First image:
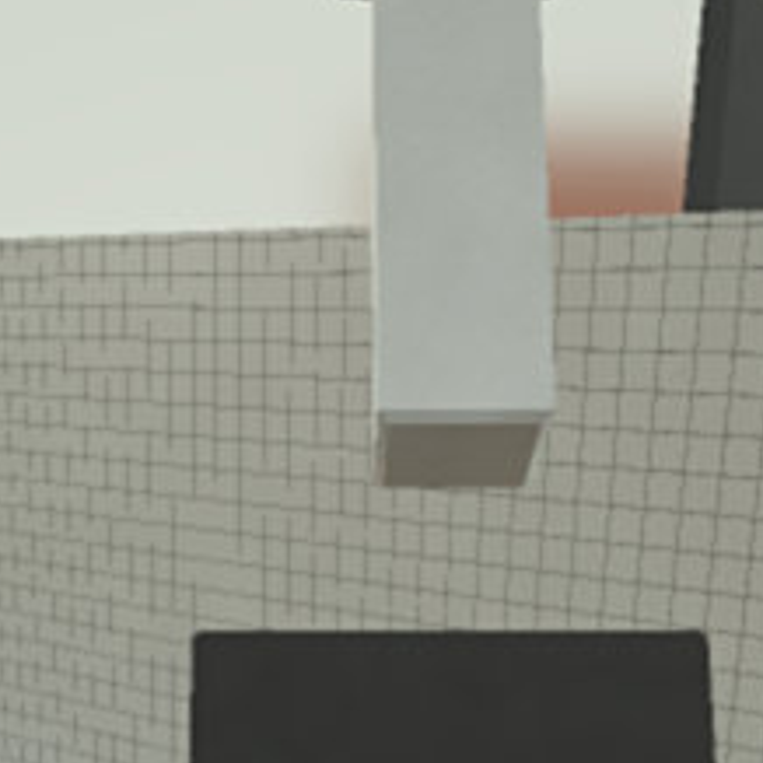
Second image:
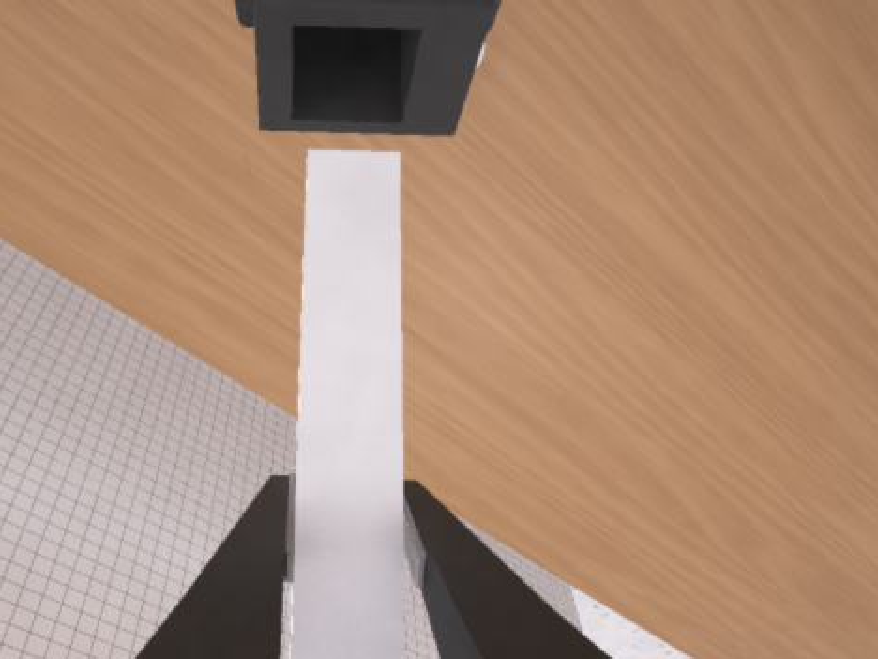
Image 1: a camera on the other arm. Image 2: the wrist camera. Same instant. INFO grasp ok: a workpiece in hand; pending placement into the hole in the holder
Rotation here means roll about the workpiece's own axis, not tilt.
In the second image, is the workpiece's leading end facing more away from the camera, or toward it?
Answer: away
